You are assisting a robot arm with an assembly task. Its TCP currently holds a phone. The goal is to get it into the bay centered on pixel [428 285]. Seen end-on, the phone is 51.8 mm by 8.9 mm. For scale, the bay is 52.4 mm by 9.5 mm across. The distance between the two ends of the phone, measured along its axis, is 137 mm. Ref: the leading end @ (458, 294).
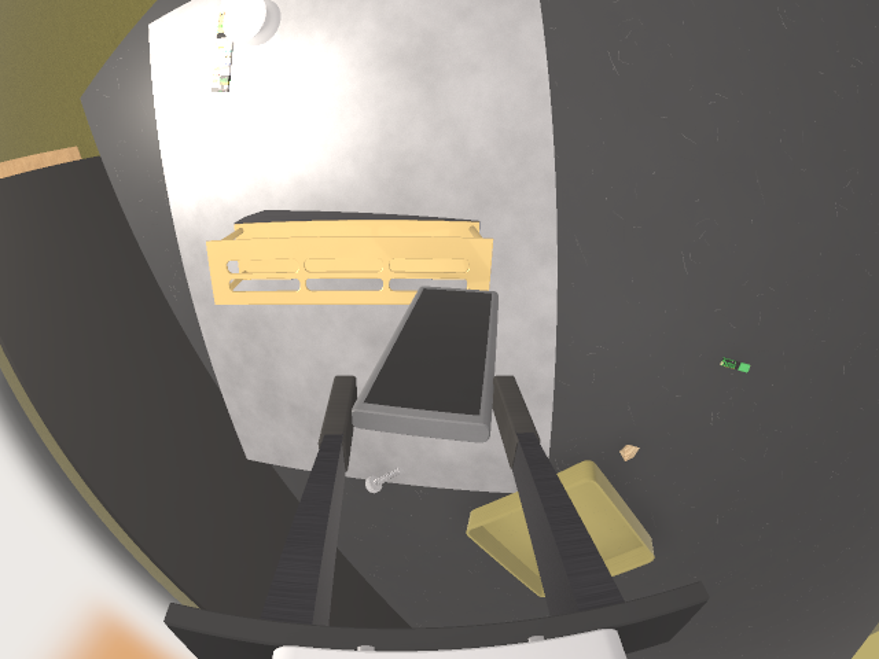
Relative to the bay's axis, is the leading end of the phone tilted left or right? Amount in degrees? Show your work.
Leading end at (458, 294)
50 mm back along its center line: (448, 327)
If it were straight, that would be at (469, 328)
The difference has a component of 19.8 px left
At about 1.88 px/mm, that's 19.8 / 1.88 = 10.5 mm
Its tail end leans asin(10.5 / 50) = 12° that way, so its leading end points right
So: right, 12 degrees
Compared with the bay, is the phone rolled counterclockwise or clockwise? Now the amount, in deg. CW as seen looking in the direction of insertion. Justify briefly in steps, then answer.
Across its leading end, its midline runs from (419, 292) to (497, 297)
Matched to the bay, that would run from (419, 291) to (497, 298)
So it's rolled about 1° counterclockwise
So: counterclockwise, 1 degree
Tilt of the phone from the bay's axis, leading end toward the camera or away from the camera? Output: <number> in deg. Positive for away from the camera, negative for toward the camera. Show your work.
Leading end at (458, 294)
50 mm back along its center line: (448, 327)
If it were straight, that would be at (469, 328)
The difference has a component of 5.2 px toward the camera
At about 1.68 px/mm, that's 5.2 / 1.68 = 3.1 mm
Its tail end leans asin(3.1 / 50) = 4° that way, so its leading end points away from the camera
So: 4
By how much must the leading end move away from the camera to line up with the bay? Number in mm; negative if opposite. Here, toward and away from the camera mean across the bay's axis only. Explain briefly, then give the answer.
Leading end at (458, 294), bay at (428, 285)
Gap along the axis ≈ 13.8 mm
Pushed straight in, it lands at (455, 287)
Its miss has a component of 8.6 px away from the camera
Scale that way ≈ 1.41 px/mm
Offset = 8.6 / 1.41 = 6.1 mm
So: -6.1
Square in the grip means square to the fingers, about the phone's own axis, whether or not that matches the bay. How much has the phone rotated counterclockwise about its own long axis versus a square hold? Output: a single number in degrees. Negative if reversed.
1
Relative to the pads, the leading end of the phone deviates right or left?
right
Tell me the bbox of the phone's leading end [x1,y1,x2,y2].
[419, 286, 497, 303]
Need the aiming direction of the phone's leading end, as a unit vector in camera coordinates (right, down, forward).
[0.17, -0.42, 0.89]
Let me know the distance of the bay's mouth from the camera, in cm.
28.4 cm
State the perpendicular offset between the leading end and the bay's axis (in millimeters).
18.3 mm
